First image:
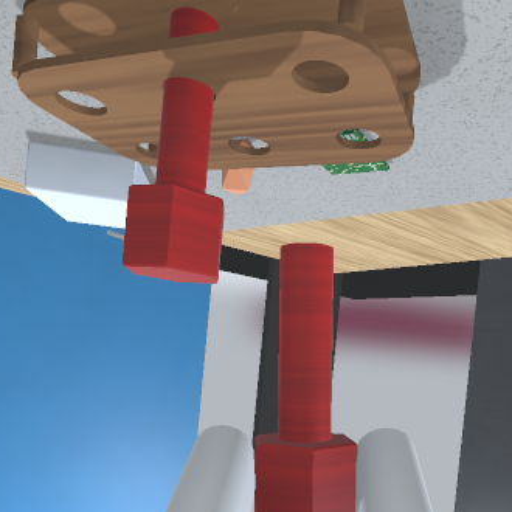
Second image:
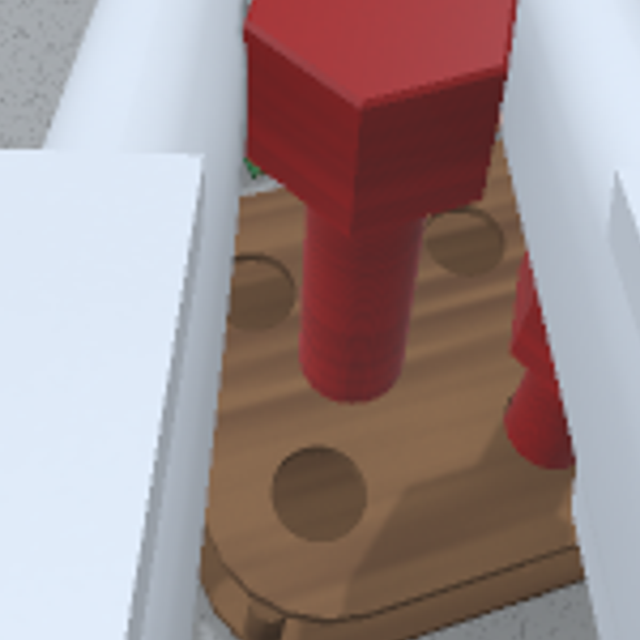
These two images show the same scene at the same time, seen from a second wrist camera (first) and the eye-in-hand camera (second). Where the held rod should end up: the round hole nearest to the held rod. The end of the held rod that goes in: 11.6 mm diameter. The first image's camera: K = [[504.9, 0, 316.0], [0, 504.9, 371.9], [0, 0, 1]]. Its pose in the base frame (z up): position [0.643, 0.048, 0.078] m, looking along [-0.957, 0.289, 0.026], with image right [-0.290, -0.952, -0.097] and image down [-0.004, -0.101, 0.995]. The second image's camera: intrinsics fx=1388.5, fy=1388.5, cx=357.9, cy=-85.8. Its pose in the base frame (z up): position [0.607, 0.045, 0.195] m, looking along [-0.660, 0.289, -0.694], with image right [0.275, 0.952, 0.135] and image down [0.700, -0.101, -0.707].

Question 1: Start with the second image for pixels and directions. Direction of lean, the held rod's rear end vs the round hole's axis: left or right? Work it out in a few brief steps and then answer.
Tip at [351, 354]
50 mm back along its center line: [380, 64]
If it were straight, that would be at [428, 68]
The difference has a component of 47.8 px left
At about 11.75 px/mm, that's 47.8 / 11.75 = 4.1 mm
Its rear end leans asin(4.1 / 50) = 5° that way, so its tip points right
Answer: Left
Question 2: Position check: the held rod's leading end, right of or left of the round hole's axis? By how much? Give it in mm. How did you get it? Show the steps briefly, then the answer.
Tip at [351, 354], round hole at [319, 493]
Gap along the axis ≈ 36.6 mm
Pushed straight in, it lands at [314, 493]
Its miss has a component of 5.1 px left
Scale that way ≈ 7.8 px/mm
Offset = 5.1 / 7.8 = 0.7 mm
Answer: Left, 0.7 mm
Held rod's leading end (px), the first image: [307, 248]
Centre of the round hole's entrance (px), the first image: [320, 77]
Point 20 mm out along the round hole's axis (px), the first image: [311, 171]
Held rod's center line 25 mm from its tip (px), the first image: [305, 364]
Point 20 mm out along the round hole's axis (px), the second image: [338, 422]
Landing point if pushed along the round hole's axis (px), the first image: [323, 77]
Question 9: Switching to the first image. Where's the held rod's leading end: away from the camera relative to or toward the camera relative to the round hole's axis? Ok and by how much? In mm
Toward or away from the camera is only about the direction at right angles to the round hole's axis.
Toward, 0.1 mm
